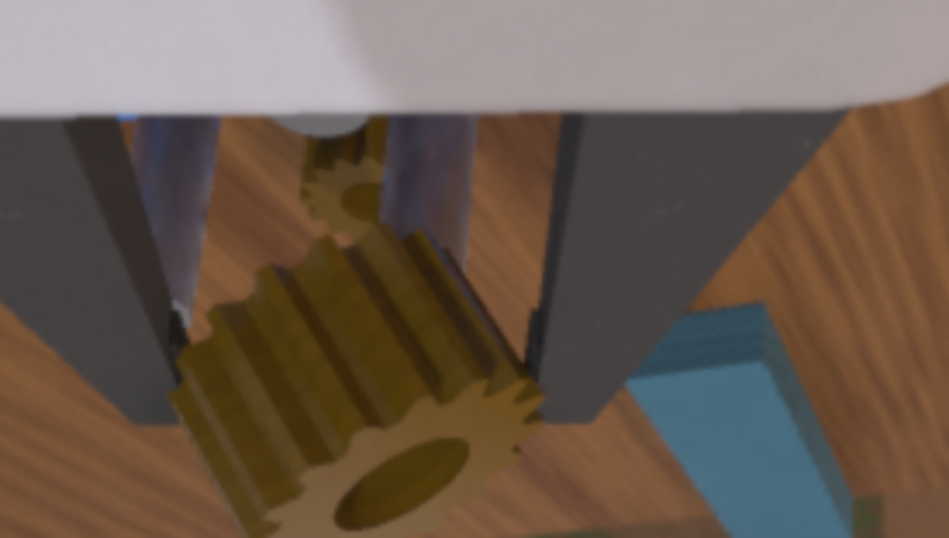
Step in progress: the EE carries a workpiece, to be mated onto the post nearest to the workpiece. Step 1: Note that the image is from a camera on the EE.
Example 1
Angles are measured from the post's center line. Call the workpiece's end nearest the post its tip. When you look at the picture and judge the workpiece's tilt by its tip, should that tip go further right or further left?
The tip should go further right.

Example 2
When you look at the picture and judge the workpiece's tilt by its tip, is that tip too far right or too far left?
The tip is too far left.

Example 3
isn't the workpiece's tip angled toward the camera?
no

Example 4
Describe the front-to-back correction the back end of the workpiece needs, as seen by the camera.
Leaning away from the camera

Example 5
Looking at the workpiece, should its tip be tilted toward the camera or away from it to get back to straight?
toward

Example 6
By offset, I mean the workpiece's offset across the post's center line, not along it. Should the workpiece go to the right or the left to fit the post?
It should go to the left.

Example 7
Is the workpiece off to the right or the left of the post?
It's off to the right.

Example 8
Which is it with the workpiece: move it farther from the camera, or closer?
Move it closer to the camera, 4.1 mm.

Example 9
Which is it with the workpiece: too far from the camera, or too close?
Too far from the camera, 4.1 mm.
